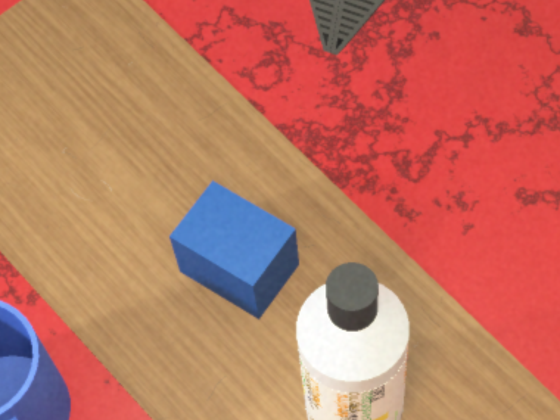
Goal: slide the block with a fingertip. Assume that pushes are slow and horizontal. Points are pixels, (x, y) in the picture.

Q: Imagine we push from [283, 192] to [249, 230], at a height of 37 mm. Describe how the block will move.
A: It slides along with almost no turn.
